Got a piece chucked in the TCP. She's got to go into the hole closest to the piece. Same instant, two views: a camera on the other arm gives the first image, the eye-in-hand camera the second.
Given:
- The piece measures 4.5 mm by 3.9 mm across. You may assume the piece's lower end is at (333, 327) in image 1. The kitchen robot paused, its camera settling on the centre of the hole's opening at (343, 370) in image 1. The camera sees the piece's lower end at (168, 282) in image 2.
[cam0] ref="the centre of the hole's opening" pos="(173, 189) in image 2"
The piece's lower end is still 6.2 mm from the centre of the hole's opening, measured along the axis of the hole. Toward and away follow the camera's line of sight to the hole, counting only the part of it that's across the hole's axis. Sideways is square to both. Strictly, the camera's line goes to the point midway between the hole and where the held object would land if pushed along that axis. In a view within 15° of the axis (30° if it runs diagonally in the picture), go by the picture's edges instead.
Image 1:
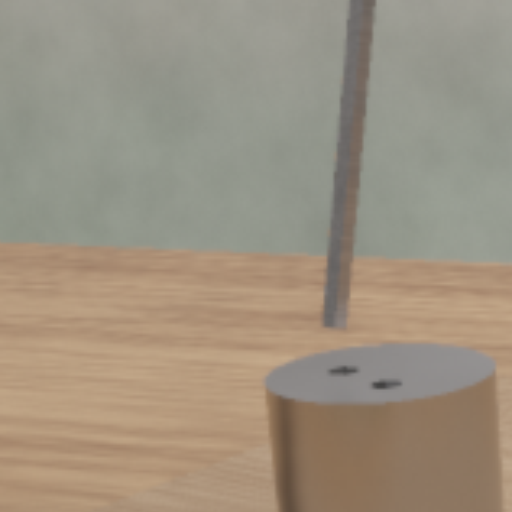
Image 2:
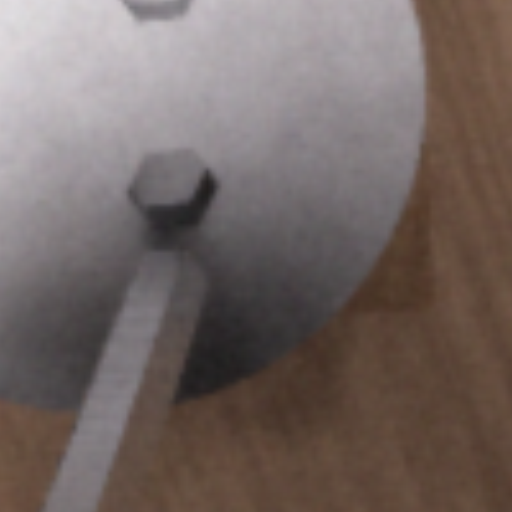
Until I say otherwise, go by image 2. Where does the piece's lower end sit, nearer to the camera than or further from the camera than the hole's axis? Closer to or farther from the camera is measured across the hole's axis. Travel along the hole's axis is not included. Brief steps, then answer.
Image 2: tip at (168, 282), hole at (173, 189)
Image 1: tip at (333, 327), hole at (343, 370)
Let g be the gap along the axis, d the offset away from image 2's camera, and s the offset to the right in image 2
s ≈ -2.1 mm
In image 2 it looks 4.6 mm out along the axis: 0.27 g + 0.96 d + 0.02 s = 4.6
In image 1 it looks 6.9 mm out along the axis: 0.97 g + 0.17 d - 0.18 s = 6.9
Solving: g = 6.2 mm, d = 3.1 mm
Final answer: further
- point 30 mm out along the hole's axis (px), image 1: (326, 178)
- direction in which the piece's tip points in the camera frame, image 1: [-0.11, 0.95, 0.29]
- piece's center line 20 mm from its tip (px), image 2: (125, 404)
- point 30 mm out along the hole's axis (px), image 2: (239, 350)
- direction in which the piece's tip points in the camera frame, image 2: [0.14, -0.21, 0.97]
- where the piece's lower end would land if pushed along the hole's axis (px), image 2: (157, 251)
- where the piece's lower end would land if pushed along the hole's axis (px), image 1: (337, 365)
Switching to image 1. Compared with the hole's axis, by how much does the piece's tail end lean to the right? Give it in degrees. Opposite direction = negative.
+10
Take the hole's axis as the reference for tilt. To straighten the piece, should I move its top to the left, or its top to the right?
Top to the left
